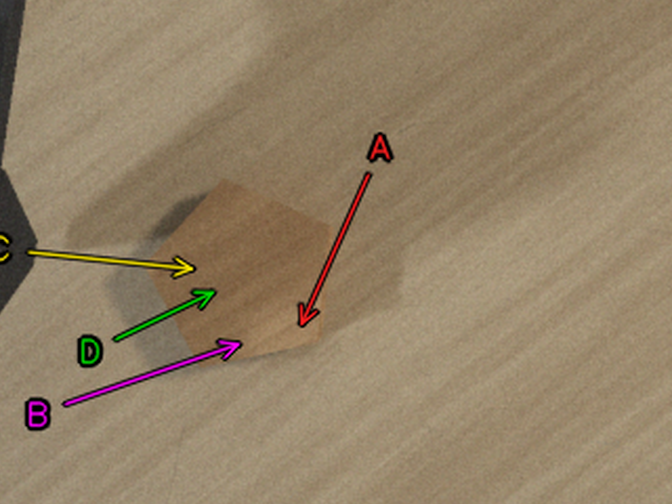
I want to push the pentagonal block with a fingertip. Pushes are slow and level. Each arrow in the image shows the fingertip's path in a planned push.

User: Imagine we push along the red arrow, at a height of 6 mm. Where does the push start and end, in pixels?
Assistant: From (368, 174) to (301, 323)

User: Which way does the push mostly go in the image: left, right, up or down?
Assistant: down

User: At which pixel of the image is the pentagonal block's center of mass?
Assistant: (247, 274)

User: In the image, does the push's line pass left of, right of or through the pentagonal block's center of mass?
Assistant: Right of it

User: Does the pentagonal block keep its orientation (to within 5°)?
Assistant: No
